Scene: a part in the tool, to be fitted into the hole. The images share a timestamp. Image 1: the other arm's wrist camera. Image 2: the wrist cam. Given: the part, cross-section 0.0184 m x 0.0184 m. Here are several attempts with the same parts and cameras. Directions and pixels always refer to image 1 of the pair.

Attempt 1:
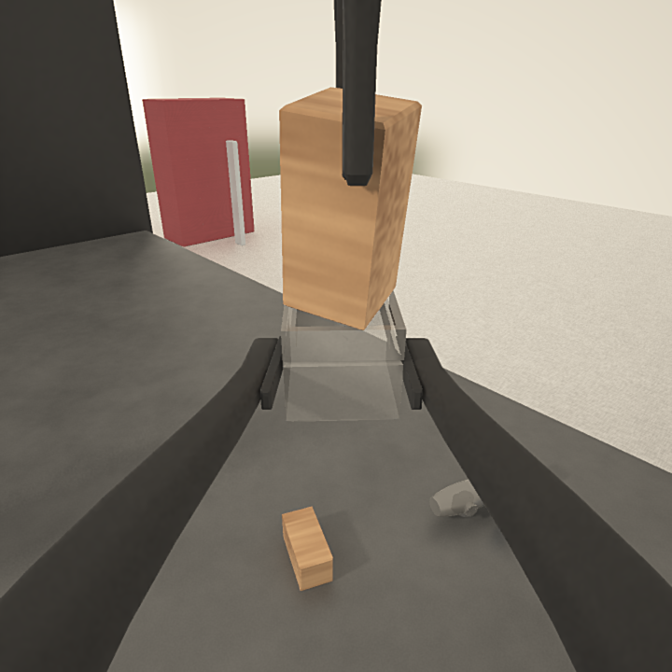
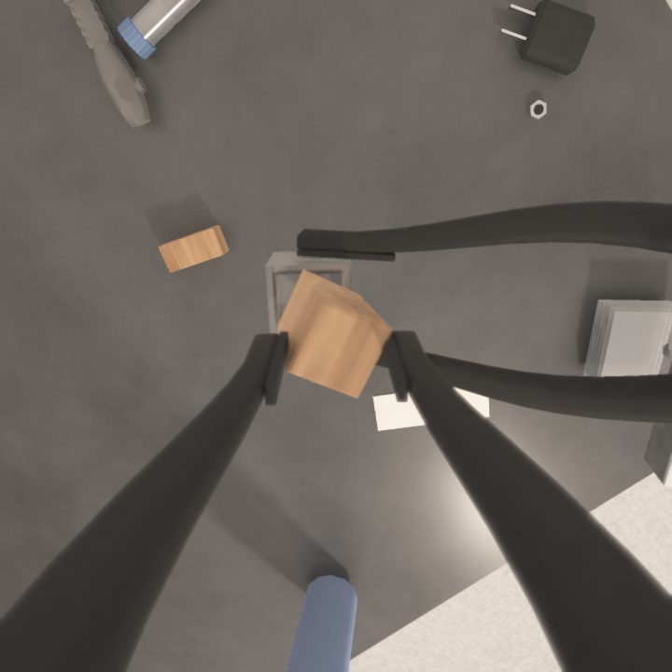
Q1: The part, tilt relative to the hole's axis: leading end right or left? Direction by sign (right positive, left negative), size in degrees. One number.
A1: -2.8

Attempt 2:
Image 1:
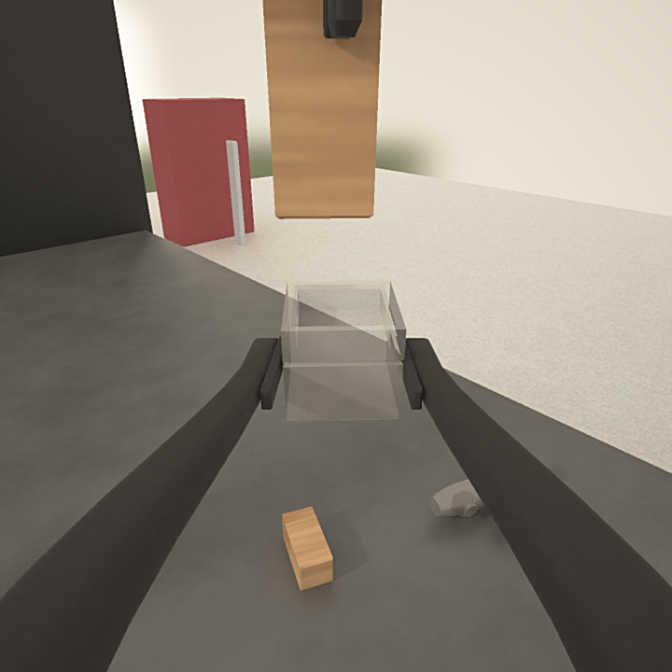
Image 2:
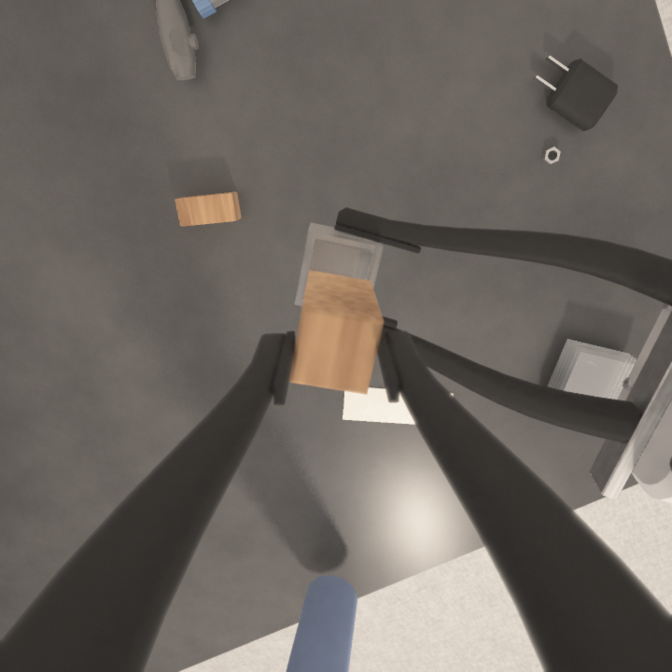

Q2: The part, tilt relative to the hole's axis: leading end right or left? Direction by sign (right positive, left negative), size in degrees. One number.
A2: 0.0

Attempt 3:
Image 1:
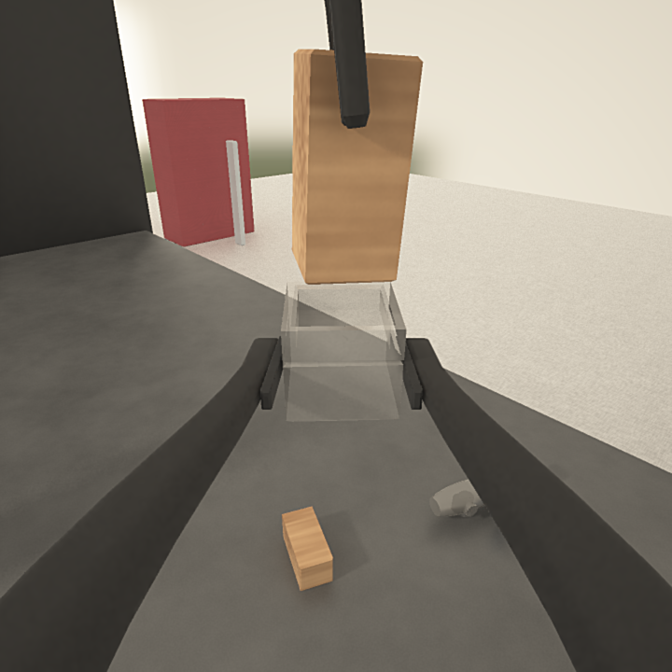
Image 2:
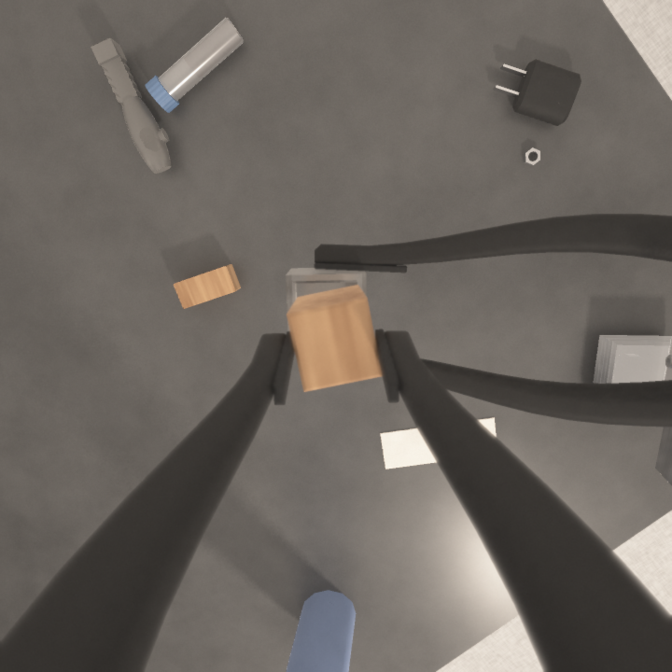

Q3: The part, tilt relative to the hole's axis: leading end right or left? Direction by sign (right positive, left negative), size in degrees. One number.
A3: -2.9

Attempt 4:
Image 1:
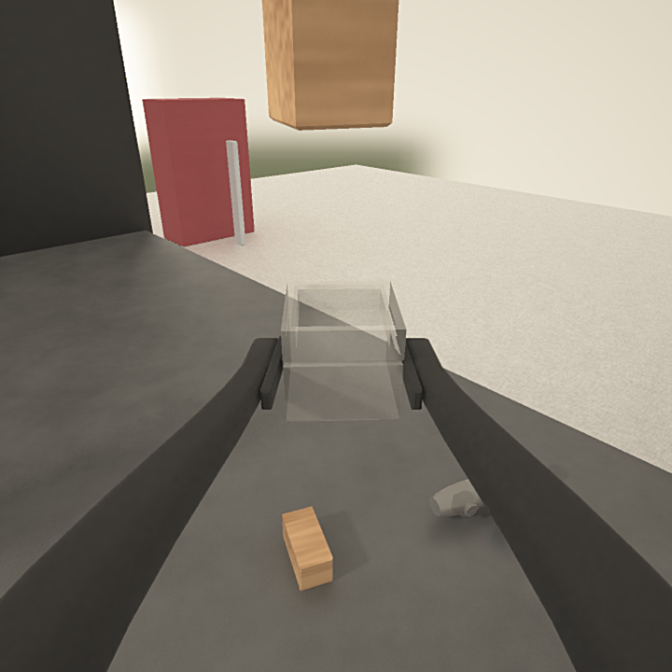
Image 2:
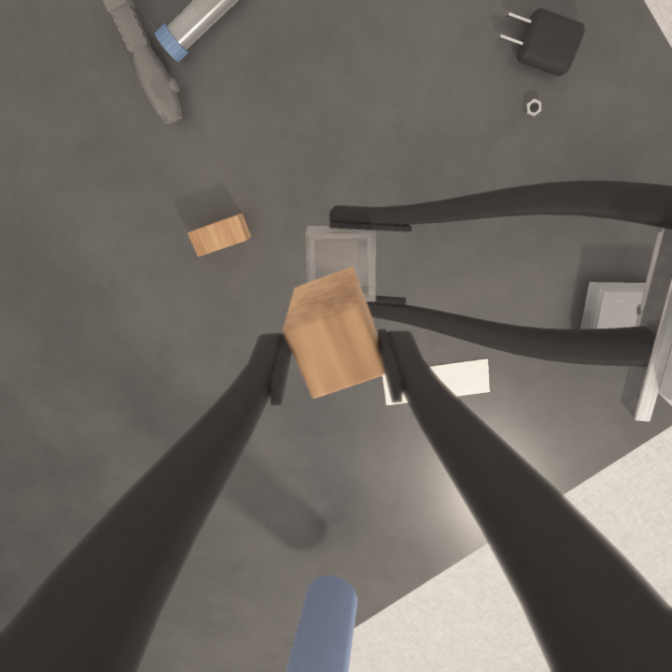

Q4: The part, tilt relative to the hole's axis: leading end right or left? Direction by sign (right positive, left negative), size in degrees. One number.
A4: 0.0

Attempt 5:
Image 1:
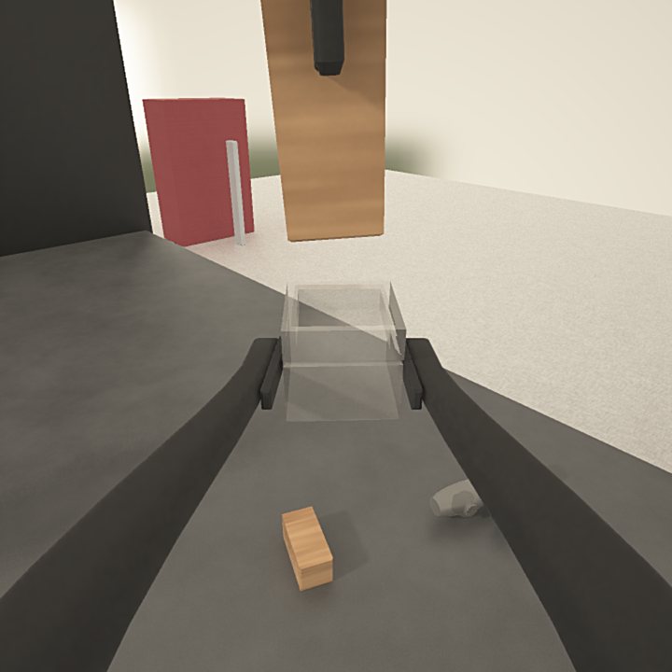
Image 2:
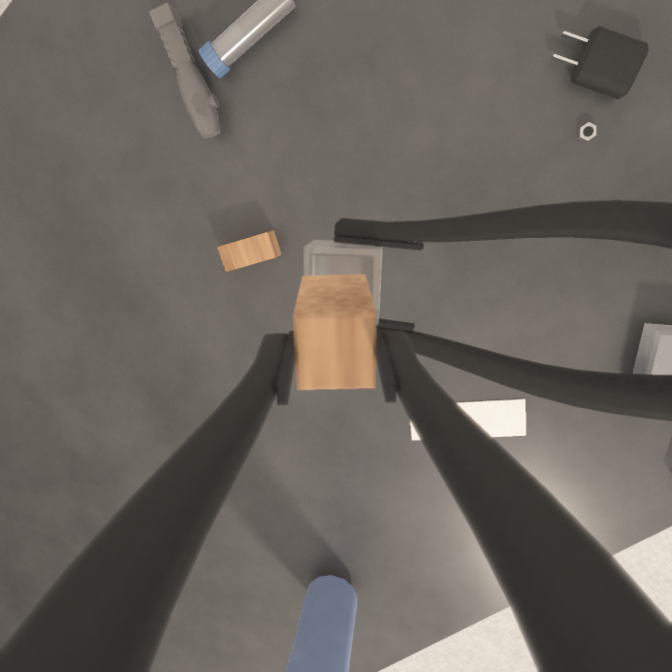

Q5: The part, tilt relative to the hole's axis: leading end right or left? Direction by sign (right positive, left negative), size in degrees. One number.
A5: 2.8

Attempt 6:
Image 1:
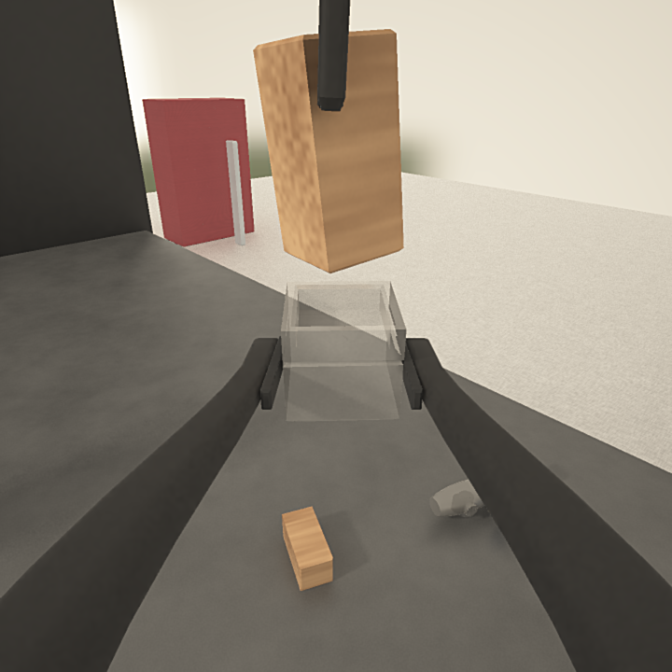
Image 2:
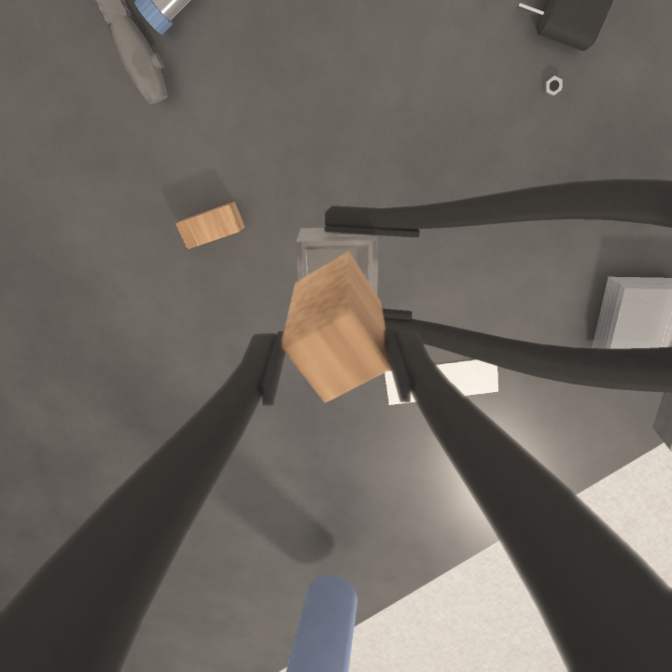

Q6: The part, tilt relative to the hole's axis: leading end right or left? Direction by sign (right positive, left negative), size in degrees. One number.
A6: 5.8
